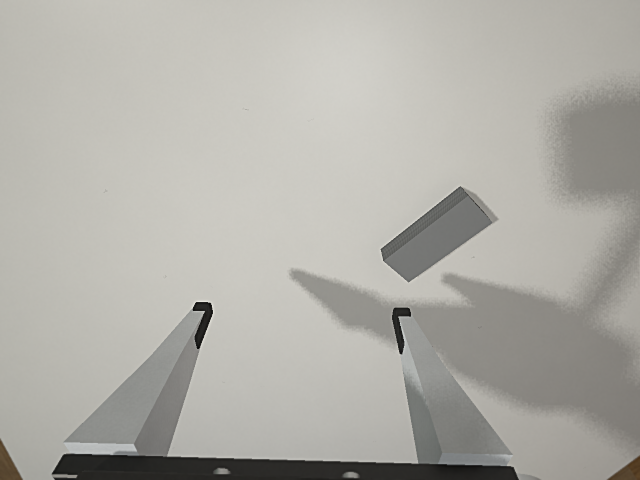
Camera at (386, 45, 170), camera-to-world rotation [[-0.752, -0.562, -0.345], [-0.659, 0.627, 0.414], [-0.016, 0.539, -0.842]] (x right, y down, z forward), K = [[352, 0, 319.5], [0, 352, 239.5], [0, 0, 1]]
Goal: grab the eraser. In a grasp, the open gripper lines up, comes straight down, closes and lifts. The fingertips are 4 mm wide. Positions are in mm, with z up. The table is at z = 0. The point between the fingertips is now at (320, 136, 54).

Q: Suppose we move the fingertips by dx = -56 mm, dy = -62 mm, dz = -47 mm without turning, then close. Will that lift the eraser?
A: Yes.

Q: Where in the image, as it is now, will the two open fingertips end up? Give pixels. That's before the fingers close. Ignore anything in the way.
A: (385, 235) and (533, 239)

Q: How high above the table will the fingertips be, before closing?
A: 7 mm

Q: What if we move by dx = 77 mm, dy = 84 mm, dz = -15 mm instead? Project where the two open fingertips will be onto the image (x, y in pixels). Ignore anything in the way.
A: (5, 301) and (163, 305)

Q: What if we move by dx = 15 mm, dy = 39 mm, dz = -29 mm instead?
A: (166, 296) and (312, 300)

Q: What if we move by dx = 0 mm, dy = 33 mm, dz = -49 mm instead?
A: (205, 281) and (338, 284)

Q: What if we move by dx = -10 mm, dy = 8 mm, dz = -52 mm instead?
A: (243, 261) and (380, 265)
